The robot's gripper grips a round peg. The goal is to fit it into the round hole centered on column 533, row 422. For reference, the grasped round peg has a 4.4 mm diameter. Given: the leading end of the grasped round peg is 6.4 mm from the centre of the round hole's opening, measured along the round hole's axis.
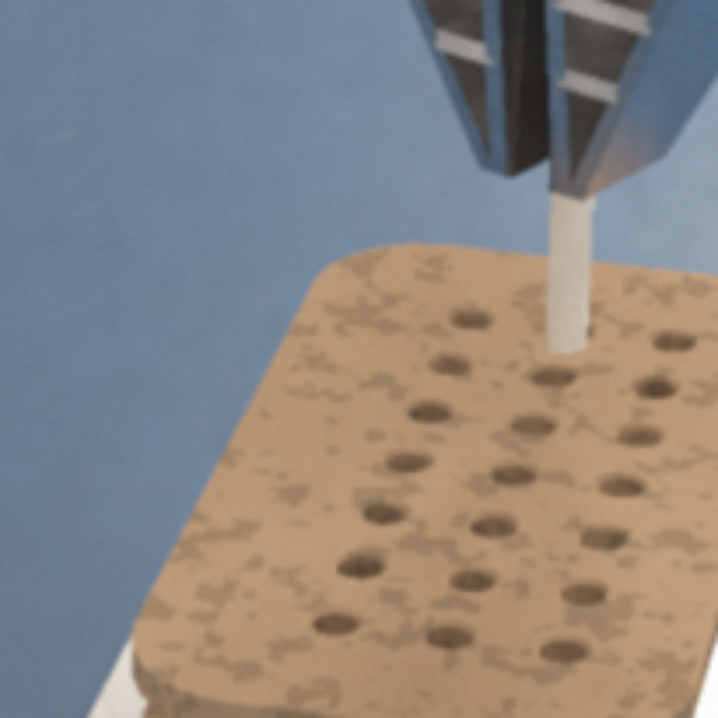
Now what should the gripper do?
Move the round peg 3 mm to the left and 5 mm toward the viewer. Then slide it straight in.
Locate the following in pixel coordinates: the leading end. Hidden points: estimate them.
(565, 350)
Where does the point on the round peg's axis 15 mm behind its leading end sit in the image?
(571, 223)
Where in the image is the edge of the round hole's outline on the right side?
(555, 423)
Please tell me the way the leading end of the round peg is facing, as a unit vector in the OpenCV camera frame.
[-0.05, 0.90, 0.43]
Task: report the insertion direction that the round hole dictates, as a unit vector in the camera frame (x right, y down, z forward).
[-0.05, 0.91, 0.41]
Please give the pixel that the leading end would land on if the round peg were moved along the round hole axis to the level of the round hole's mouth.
(563, 403)
